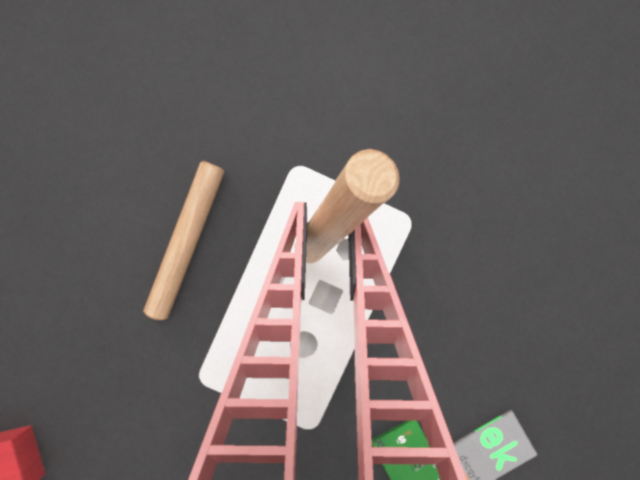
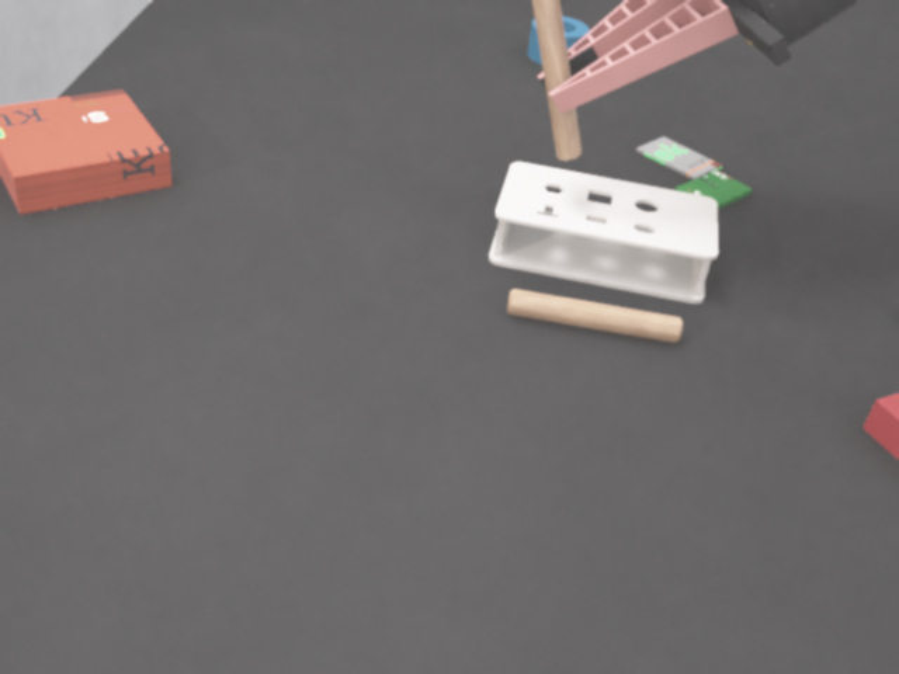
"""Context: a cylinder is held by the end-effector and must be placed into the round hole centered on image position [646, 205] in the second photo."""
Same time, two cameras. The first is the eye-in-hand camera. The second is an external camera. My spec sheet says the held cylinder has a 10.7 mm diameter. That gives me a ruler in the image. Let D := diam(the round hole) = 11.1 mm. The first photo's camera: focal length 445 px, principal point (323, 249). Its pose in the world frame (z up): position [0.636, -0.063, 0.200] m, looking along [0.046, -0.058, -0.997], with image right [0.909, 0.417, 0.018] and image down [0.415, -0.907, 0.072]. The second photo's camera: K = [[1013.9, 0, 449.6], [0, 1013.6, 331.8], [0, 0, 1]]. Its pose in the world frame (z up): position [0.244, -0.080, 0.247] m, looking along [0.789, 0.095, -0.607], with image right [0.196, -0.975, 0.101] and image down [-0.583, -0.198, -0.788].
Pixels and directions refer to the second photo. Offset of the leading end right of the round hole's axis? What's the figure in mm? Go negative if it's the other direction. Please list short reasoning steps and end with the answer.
Leading end at (569, 156), round hole at (646, 205)
Gap along the axis ≈ 24.4 mm
Pushed straight in, it lands at (560, 205)
Its miss has a component of 84.6 px left
Scale that way ≈ 2.26 px/mm
Offset = 84.6 / 2.26 = 37.4 mm
Answer: -37.4

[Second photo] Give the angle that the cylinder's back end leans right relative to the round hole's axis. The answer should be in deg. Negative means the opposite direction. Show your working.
Leading end at (569, 156)
50 mm back along its center line: (552, 40)
If it were straight, that would be at (591, 43)
The difference has a component of 39.7 px left
At about 2.5 px/mm, that's 39.7 / 2.5 = 15.9 mm
Its back end leans asin(15.9 / 50) = 19° that way, so its leading end points right
Answer: -19

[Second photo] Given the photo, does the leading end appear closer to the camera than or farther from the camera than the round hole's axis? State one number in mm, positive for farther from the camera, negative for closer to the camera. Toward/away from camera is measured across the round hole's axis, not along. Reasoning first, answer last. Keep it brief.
The second photo: leading end at (569, 156), round hole at (646, 205)
The first photo: leading end at (309, 248), round hole at (303, 344)
Let g be the gap along the axis, d the offset away from the second photo's camera, and s the offset to the right in the second photo
s ≈ -37.3 mm
In the second photo it looks 13.1 mm out along the axis: 0.88 g + 0.48 d + 0.02 s = 13.1
In the first photo it looks -1.2 mm across the axis (right is positive): 0.93 d - 0.36 s = -1.2
Solving: g = 24.3 mm, d = -15.7 mm
Answer: -15.7

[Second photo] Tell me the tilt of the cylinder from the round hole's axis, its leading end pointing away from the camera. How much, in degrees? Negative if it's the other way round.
-3
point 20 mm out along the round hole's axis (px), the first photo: (302, 360)
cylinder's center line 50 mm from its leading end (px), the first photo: (346, 206)
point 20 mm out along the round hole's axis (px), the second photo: (656, 166)
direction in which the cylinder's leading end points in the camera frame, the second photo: [0.20, 0.84, 0.50]
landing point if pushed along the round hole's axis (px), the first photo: (310, 244)
